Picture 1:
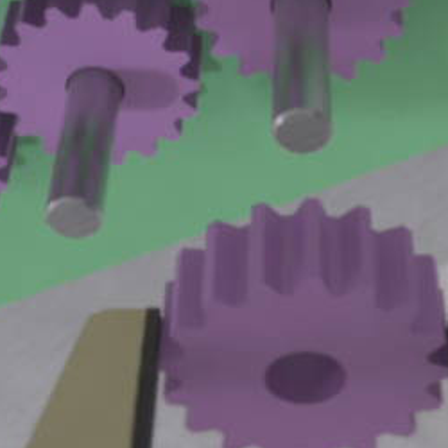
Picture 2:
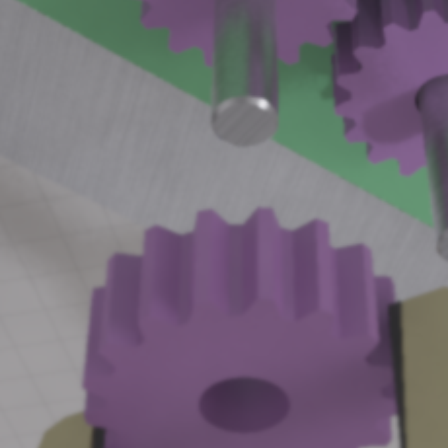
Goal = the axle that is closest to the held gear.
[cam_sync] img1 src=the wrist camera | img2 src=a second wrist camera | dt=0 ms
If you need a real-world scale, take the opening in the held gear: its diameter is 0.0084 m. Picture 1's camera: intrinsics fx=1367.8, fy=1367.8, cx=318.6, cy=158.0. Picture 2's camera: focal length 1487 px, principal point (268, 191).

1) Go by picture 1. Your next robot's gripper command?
It's lined up and straight, so push it straight on.

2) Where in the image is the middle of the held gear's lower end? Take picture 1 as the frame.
(304, 298)

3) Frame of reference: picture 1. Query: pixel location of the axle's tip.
(302, 134)

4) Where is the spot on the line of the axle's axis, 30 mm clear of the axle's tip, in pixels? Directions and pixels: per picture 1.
(304, 320)

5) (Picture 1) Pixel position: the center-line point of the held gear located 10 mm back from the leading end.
(305, 371)

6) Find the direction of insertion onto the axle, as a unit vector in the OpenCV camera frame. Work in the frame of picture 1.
[-0.02, -0.67, 0.74]

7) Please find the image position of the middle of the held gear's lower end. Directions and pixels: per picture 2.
(244, 314)

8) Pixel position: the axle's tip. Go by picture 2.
(244, 125)

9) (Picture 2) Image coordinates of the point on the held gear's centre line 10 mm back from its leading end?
(244, 397)

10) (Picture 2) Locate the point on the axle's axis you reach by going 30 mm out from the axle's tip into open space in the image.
(243, 337)

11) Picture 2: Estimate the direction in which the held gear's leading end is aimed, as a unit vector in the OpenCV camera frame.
[-0.01, -0.70, 0.71]

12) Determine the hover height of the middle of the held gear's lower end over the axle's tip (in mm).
27

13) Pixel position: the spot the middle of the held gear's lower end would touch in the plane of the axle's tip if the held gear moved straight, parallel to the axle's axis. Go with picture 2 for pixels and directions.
(245, 126)

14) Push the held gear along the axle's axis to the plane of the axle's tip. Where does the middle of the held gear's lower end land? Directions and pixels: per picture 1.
(302, 133)
